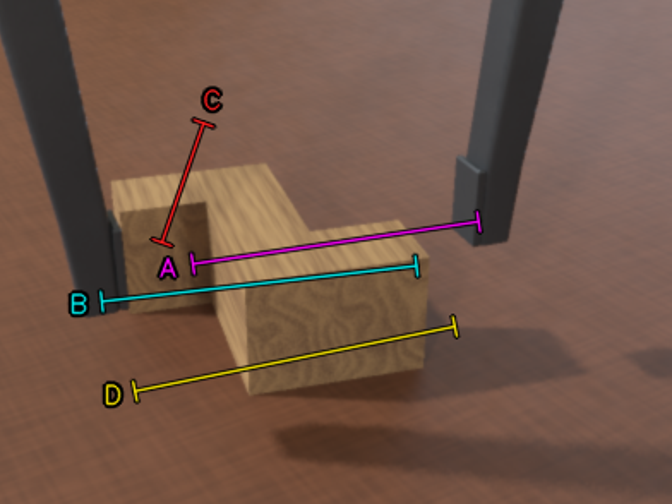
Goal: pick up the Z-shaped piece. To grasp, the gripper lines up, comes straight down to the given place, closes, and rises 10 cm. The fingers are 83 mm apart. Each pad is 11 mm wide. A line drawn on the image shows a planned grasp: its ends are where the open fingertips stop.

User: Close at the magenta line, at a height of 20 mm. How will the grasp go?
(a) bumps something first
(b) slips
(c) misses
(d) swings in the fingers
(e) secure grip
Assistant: e
